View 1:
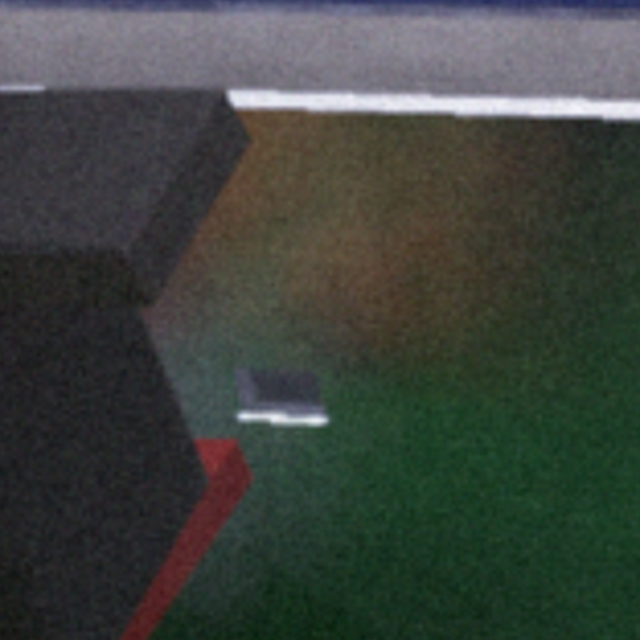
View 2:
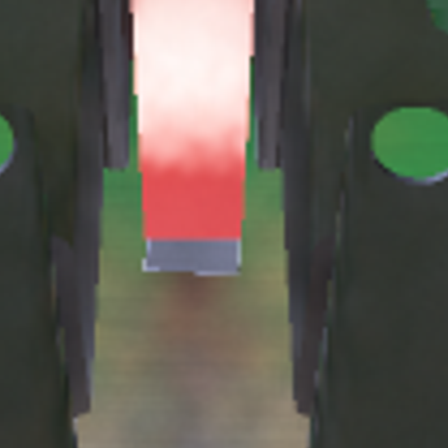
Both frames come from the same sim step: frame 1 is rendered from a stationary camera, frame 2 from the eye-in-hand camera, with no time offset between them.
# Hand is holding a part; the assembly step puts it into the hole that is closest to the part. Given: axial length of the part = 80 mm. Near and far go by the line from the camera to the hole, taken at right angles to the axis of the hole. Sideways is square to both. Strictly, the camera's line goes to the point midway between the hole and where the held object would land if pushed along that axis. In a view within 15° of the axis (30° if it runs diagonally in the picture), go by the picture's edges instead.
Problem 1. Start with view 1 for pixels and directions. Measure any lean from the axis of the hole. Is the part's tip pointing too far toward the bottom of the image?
No
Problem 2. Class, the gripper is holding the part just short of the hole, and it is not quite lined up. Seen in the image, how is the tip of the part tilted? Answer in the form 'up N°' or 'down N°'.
up 11°
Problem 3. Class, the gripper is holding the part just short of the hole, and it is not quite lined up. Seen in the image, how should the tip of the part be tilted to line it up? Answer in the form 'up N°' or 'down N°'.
down 11°
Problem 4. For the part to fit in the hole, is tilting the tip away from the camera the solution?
Yes
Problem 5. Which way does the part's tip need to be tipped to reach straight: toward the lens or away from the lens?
Away from the lens, by 8°.
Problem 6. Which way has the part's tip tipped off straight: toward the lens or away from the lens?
Toward the lens, by 8°.
